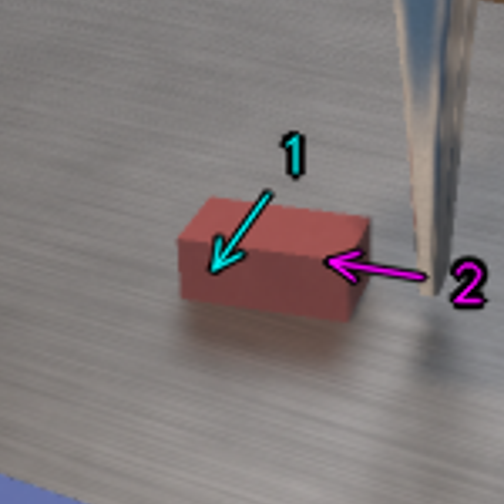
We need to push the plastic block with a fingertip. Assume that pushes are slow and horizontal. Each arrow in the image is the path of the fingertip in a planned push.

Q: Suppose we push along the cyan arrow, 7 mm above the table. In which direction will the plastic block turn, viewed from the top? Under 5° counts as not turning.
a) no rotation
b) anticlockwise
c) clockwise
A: b
